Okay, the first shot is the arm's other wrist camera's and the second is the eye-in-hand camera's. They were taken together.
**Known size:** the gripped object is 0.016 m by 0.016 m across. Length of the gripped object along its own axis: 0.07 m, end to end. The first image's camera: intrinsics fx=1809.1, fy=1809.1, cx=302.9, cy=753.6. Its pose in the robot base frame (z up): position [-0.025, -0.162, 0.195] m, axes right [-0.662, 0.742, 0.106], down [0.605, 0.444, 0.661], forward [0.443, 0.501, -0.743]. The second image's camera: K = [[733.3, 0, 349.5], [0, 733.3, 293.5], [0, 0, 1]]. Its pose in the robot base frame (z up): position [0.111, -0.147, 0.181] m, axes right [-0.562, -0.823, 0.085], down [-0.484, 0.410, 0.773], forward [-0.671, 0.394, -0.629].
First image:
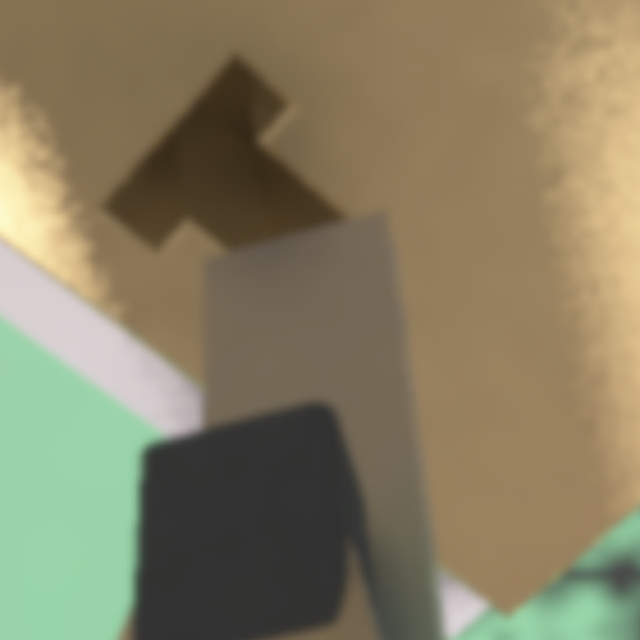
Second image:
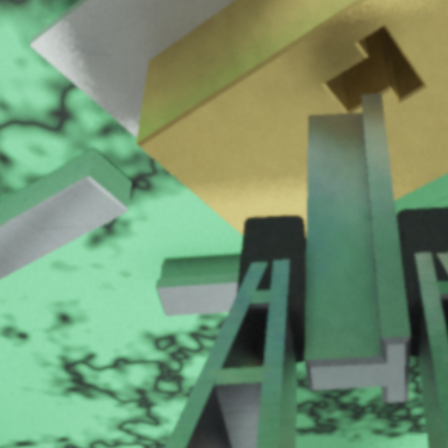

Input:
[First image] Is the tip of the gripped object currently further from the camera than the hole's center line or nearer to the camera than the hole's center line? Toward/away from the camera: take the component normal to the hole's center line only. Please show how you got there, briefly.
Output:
The first image: tip at (318, 308), hole at (243, 200)
The second image: tip at (345, 125), hole at (370, 79)
Let g be the gap along the axis, d the offset away from the first image's camera, and s the offset to the right in the first image
s ≈ 4.5 mm
In the first image it looks 10.1 mm out along the axis: 0.42 g + 0.91 d - 0.03 s = 10.1
In the second image it looks 8.7 mm out along the axis: 0.57 g - 0.18 d + 0.8 s = 8.7
Solving: g = 10.9 mm, d = 6.2 mm
=> Further

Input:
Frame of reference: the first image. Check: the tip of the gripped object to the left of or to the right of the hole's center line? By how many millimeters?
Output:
4.5 mm right

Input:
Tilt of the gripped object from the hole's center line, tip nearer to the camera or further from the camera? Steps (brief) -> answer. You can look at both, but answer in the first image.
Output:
If it were straight, the gripped object would be seen about 29° from end-on
It's seen about 32° from end-on
Its back end leans 32 - 29 = 3° further from the camera, so its tip points nearer to the camera
=> Nearer

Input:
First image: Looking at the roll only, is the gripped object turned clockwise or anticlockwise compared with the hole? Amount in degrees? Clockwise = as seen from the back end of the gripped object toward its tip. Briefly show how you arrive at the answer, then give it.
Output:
Across its tip, its midline runs from (240, 328) to (397, 287)
Matched to the hole, that would run from (263, 359) to (375, 254)
So it's rolled about 31° clockwise
=> 31 degrees clockwise

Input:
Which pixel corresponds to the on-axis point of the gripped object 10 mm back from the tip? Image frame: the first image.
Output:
(322, 372)

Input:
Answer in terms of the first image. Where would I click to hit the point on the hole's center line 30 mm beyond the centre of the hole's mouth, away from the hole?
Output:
(274, 367)

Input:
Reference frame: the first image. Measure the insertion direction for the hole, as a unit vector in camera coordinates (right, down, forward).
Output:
[-0.11, -0.66, 0.74]

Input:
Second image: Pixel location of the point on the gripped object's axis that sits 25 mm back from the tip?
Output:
(349, 196)

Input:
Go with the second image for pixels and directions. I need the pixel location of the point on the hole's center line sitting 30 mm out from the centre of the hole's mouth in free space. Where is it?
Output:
(385, 167)

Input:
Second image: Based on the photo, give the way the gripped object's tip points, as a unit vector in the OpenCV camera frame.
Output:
[-0.03, -0.72, 0.70]

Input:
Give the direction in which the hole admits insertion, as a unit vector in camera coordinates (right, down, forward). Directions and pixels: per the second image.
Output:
[-0.08, -0.77, 0.63]

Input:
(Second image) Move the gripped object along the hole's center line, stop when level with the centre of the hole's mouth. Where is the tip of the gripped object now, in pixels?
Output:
(341, 96)

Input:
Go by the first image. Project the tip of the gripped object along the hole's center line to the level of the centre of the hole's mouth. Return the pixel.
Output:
(305, 252)
